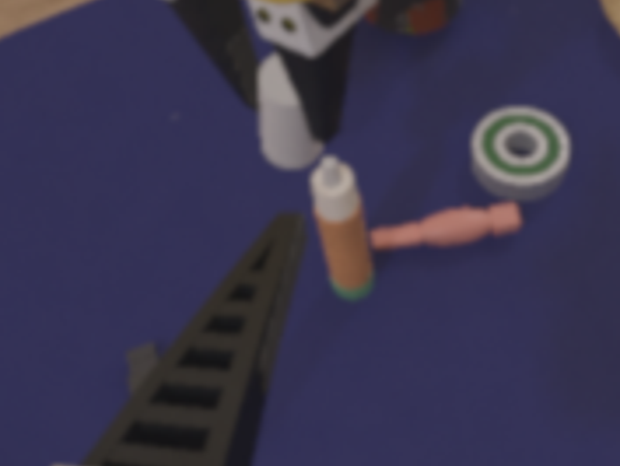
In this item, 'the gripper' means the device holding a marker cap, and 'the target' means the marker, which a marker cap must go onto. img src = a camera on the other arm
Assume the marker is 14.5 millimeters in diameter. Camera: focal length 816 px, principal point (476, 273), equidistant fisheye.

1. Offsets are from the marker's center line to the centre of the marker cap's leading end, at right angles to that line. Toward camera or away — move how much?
4 mm toward the camera.

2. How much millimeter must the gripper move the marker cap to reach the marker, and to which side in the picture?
10 mm to the right

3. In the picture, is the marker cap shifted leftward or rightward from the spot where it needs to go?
It's shifted leftward.

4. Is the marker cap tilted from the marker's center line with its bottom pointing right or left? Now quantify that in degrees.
8° left

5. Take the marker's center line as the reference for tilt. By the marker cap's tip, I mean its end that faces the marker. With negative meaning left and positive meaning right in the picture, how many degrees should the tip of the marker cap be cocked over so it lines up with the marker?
8°
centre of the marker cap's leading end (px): (292, 142)
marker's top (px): (328, 162)
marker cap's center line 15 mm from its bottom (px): (292, 115)
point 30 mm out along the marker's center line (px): (316, 100)
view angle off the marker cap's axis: 31°
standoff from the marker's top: 8 mm
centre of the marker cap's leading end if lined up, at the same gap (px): (325, 145)
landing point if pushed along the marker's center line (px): (296, 158)
